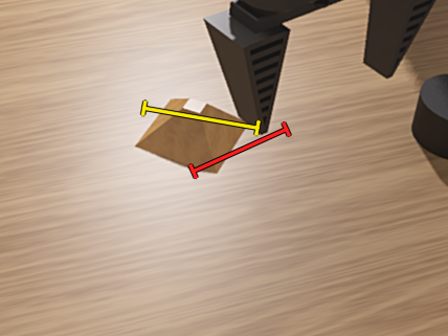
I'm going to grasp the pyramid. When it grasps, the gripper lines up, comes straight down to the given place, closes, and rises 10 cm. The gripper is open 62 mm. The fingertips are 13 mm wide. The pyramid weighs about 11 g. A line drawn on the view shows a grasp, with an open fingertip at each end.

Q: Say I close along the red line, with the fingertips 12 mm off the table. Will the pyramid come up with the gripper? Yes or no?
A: No
